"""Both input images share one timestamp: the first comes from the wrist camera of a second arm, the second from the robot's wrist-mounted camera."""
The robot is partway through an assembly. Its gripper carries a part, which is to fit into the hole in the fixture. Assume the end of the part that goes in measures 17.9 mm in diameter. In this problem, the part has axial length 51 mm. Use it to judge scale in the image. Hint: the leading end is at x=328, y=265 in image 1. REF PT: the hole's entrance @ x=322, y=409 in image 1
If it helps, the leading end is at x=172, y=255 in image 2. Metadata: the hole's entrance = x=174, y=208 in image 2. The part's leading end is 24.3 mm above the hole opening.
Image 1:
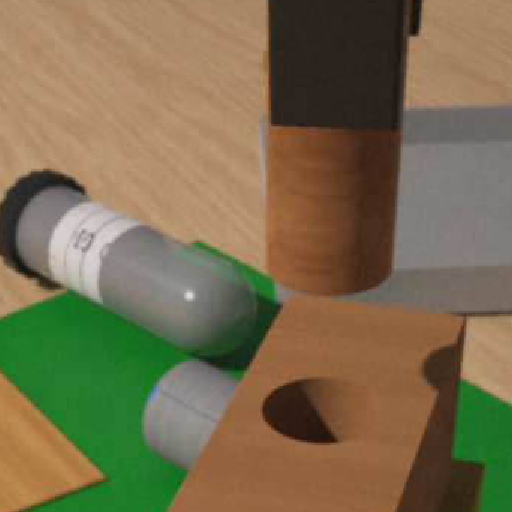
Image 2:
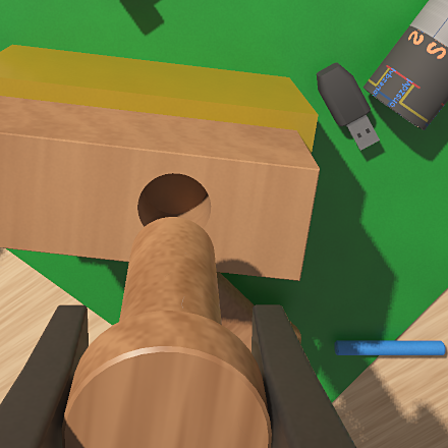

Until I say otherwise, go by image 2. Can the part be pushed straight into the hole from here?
Yes. It's lined up and straight, so slide it straight in.
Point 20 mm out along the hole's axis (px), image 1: x=326, y=292
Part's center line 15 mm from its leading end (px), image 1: x=332, y=164
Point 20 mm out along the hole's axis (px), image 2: x=173, y=245
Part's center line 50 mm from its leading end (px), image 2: x=166, y=433
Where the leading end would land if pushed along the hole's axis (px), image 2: x=174, y=208
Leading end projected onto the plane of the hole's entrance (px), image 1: x=323, y=409
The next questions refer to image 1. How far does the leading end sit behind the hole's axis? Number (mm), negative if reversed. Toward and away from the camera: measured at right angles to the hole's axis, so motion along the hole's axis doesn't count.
0
